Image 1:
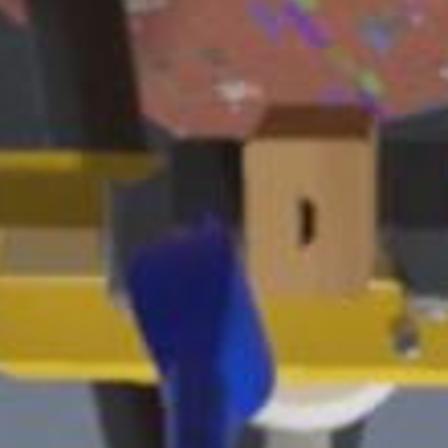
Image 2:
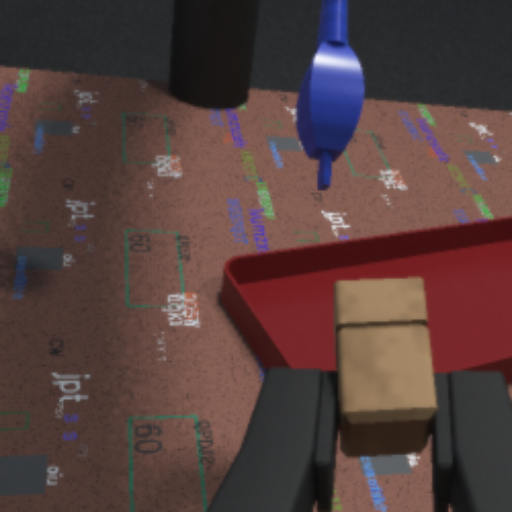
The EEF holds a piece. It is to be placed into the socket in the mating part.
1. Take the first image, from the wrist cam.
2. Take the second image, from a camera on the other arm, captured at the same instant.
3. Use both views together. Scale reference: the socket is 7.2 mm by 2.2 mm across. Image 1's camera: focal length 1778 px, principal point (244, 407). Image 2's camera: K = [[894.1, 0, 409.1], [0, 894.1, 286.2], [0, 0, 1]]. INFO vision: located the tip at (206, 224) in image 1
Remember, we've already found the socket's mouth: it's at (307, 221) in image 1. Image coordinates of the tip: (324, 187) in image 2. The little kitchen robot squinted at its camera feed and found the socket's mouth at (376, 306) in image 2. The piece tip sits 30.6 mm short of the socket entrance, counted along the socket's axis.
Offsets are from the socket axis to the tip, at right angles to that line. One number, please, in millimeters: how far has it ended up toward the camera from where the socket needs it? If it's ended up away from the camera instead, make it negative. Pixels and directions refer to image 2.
-8 mm
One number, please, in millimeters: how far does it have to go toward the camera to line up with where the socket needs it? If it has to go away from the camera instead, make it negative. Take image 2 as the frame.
+8 mm
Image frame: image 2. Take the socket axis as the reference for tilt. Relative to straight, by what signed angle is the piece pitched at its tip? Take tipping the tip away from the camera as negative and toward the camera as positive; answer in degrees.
-20°
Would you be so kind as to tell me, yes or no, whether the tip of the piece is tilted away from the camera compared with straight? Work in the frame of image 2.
Yes
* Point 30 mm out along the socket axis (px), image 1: (284, 294)
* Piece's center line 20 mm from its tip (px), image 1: (202, 343)
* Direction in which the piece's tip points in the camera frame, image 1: [0.00, -0.65, 0.76]
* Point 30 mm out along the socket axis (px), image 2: (365, 165)
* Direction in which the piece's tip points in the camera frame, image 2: [-0.04, 0.99, -0.15]
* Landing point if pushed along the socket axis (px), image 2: (331, 328)
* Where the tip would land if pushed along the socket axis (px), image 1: (240, 158)
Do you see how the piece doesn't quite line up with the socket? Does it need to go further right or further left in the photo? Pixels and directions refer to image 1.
It needs to go further right.
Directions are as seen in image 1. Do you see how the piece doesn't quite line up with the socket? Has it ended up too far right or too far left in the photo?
It's ended up too far left.
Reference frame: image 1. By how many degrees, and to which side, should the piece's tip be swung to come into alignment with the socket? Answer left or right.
6 degrees, right
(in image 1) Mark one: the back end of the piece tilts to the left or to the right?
right
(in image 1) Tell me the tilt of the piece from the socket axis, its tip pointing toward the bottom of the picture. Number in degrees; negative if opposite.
-20
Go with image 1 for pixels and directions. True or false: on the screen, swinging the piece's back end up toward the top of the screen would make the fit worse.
False
